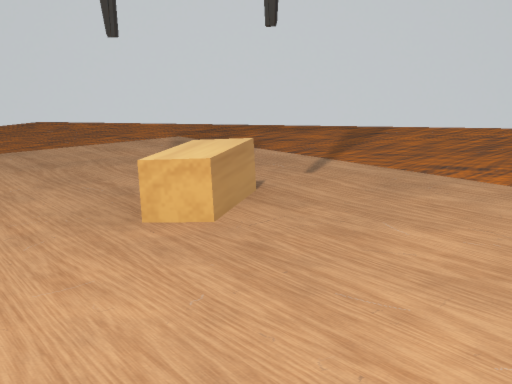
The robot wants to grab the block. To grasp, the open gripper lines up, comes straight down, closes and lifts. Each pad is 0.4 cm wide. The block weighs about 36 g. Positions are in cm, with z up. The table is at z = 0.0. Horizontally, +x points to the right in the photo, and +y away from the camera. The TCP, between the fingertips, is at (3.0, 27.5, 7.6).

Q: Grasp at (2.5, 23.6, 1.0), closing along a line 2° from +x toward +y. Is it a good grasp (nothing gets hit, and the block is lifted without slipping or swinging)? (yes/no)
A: no
